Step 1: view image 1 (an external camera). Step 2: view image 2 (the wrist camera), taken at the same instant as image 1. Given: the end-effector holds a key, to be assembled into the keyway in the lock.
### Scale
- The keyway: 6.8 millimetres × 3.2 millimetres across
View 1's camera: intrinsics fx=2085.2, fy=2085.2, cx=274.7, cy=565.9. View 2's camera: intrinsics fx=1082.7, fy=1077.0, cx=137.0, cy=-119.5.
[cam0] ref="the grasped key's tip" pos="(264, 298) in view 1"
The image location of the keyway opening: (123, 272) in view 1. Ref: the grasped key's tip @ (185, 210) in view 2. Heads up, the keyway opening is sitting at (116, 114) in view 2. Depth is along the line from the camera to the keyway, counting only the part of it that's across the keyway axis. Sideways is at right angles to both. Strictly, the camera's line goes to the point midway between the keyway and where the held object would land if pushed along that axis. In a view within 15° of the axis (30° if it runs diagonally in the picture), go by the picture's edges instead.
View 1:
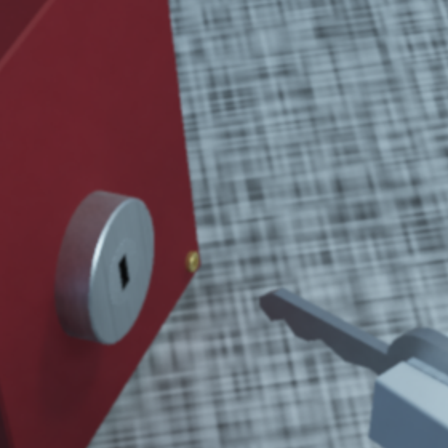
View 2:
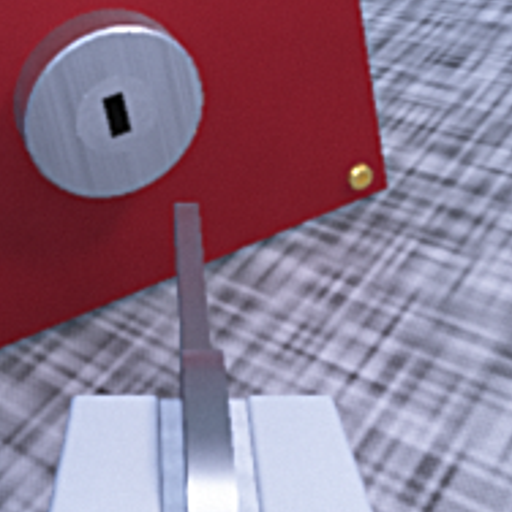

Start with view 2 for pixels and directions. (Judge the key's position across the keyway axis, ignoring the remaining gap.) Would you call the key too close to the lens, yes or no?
Yes
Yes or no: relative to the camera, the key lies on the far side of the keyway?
No
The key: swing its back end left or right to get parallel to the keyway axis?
right
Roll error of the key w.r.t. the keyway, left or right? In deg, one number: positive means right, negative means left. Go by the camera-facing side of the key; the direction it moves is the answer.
12
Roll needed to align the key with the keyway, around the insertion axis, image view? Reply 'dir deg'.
ccw 12
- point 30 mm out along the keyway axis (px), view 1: (276, 305)
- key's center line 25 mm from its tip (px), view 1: (372, 357)
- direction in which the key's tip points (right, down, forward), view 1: [-0.75, -0.47, 0.47]
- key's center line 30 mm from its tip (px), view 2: (198, 409)
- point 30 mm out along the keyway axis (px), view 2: (195, 228)
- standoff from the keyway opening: 0.028 m
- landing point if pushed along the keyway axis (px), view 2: (114, 107)
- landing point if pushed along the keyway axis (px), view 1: (122, 267)
